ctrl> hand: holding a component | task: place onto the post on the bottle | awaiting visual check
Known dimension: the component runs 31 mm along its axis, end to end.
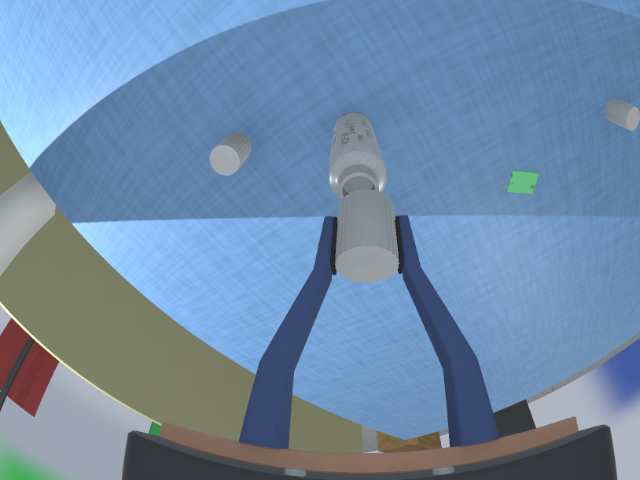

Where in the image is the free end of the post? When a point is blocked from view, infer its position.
[358, 191]
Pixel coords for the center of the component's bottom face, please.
[366, 209]
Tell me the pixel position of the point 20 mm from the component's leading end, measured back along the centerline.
[366, 244]
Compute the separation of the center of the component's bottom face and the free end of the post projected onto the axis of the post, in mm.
5
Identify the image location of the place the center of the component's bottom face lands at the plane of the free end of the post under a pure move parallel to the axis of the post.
[365, 204]
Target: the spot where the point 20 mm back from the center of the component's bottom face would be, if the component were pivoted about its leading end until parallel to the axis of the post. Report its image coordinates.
[369, 236]
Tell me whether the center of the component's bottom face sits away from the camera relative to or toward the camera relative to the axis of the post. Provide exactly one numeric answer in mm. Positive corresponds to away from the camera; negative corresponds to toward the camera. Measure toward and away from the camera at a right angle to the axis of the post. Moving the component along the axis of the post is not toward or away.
+7
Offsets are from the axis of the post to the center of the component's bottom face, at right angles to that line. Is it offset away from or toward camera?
Away
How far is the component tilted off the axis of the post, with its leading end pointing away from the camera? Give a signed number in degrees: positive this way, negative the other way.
-12
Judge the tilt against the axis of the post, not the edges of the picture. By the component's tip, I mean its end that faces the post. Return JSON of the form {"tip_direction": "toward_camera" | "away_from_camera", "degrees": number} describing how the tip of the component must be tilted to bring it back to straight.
{"tip_direction": "away_from_camera", "degrees": 12}
